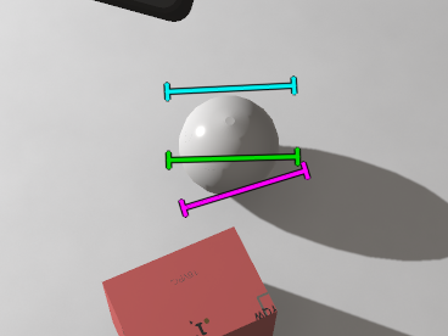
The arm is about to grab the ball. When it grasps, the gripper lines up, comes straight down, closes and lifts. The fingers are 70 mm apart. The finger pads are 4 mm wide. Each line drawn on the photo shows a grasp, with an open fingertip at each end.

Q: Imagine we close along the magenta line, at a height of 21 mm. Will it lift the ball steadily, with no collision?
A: No
